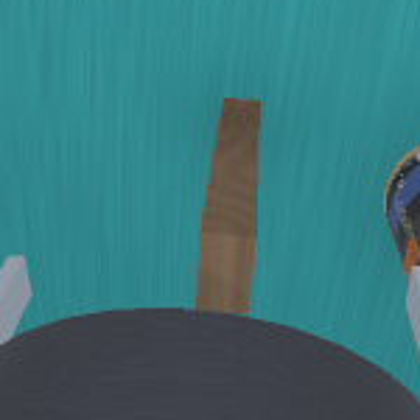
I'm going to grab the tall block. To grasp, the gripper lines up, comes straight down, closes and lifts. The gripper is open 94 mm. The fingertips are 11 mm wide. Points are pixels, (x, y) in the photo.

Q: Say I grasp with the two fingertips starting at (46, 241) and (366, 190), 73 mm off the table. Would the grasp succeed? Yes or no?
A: Yes
